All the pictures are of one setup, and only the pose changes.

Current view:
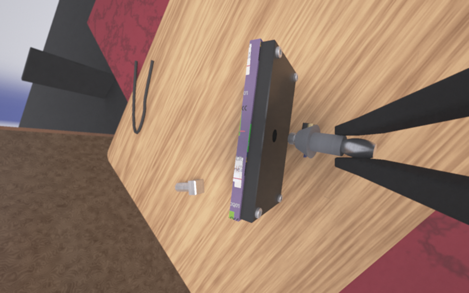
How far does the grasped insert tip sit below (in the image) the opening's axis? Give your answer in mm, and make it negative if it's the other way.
0.6
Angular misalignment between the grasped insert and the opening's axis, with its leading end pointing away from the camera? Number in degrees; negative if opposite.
14
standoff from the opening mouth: 10.4 mm

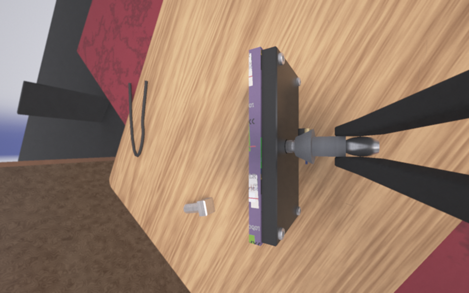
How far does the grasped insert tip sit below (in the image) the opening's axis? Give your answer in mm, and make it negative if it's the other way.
0.0
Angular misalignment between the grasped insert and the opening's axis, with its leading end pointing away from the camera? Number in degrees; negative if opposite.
0
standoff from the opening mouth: 0.2 mm

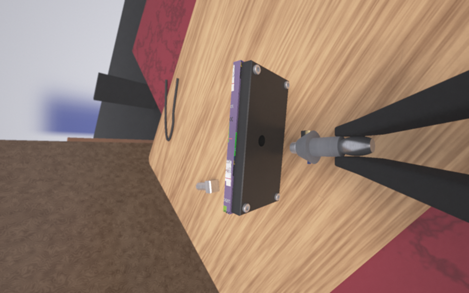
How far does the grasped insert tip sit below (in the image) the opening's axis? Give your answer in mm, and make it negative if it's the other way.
3.0
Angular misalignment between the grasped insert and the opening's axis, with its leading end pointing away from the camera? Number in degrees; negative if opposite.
10
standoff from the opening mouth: 25.9 mm
